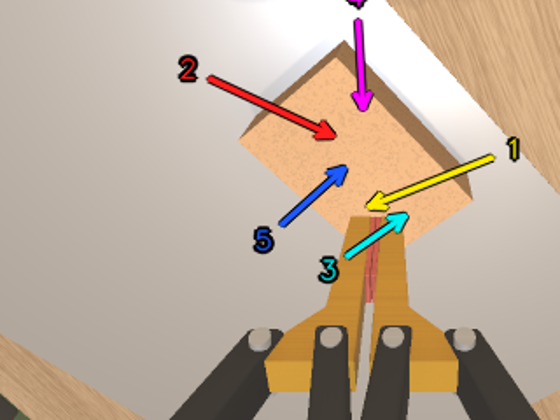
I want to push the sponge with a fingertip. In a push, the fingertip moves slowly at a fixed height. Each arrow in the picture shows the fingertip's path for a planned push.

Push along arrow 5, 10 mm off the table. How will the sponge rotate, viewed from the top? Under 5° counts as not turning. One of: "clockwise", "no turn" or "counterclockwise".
no turn
